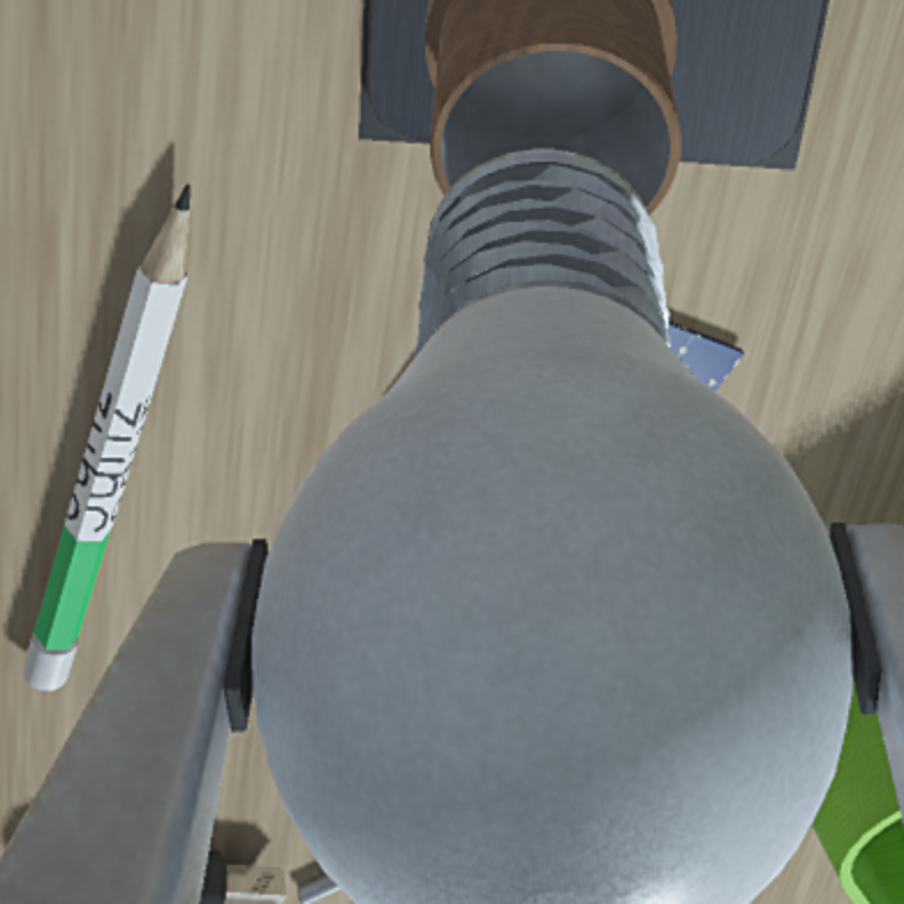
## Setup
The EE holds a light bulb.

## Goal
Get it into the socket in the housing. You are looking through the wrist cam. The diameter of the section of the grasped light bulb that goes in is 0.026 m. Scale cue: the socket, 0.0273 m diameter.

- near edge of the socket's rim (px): (552, 50)

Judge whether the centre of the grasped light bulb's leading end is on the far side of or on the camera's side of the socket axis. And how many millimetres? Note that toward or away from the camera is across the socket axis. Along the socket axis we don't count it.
far side, 2.8 mm

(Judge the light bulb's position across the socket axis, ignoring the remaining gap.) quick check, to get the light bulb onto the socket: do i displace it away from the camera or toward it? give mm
toward the camera, 2.8 mm

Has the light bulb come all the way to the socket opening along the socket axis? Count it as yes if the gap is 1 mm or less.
no
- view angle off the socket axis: 31.5 degrees
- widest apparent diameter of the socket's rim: 229 px
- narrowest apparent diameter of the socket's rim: 195 px
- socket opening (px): (555, 152)

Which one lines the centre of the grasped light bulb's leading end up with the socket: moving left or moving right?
right

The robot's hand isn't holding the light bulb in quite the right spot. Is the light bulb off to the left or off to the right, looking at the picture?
It's off to the left.
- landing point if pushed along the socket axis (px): (539, 172)
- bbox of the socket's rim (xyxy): [441, 50, 670, 246]
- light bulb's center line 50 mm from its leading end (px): (550, 588)
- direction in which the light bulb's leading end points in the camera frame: [-0.02, -0.48, 0.88]
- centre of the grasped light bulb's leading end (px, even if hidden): (541, 241)
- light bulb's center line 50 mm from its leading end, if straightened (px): (550, 588)
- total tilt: 0.0 degrees
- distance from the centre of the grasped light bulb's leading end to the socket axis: 3.5 mm
